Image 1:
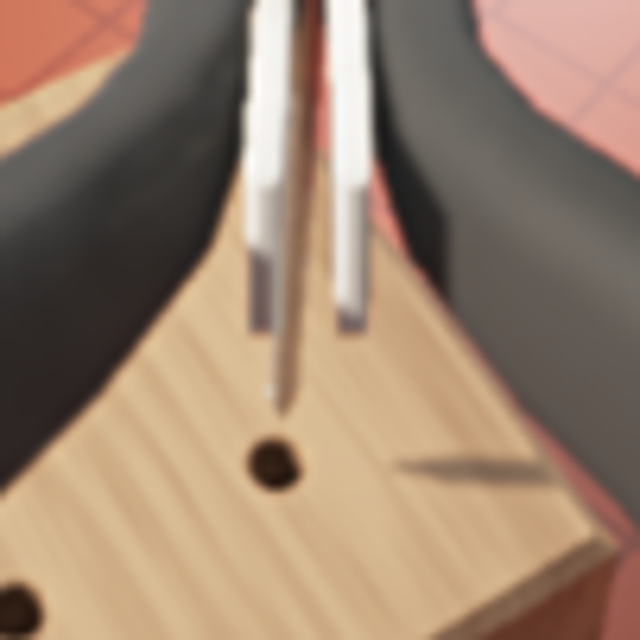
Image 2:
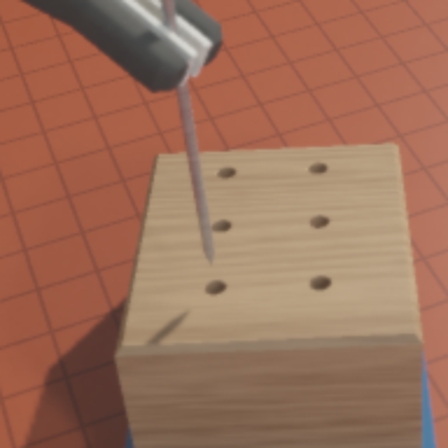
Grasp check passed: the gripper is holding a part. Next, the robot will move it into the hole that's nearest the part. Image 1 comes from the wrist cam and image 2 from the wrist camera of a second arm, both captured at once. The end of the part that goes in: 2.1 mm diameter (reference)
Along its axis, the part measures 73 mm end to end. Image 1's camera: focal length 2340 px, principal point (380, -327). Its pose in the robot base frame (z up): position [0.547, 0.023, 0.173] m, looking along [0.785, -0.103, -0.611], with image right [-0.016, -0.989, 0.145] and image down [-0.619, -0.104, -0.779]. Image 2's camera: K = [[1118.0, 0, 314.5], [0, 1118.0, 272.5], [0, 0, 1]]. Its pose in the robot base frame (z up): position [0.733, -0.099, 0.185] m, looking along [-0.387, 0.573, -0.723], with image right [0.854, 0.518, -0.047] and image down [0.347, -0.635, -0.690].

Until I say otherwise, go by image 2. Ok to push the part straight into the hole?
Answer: Yes. It's lined up and straight, so push it straight in.
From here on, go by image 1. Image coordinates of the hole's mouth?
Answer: (277, 463)
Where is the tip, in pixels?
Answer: (281, 418)
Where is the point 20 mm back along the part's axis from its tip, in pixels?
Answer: (293, 242)
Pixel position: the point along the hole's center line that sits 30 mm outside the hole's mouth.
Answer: (275, 199)
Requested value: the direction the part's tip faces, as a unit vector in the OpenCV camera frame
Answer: [-0.06, 0.73, 0.68]
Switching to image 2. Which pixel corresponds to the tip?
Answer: (211, 264)
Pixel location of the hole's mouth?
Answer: (215, 287)
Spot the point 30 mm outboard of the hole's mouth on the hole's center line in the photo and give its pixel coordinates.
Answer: (196, 148)
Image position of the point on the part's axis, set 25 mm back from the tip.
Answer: (192, 149)
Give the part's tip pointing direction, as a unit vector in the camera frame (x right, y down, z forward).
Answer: [0.07, 0.76, 0.64]
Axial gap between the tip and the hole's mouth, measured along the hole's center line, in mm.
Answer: 6 mm
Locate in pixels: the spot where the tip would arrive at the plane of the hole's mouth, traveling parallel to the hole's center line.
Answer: (214, 288)
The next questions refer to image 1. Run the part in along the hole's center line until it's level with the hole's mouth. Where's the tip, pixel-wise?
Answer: (281, 461)
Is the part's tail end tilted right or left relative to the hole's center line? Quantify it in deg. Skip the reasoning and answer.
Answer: 2.2° right
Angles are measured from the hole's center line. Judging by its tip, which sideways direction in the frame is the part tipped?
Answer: Left
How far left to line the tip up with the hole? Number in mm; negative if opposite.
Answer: 0
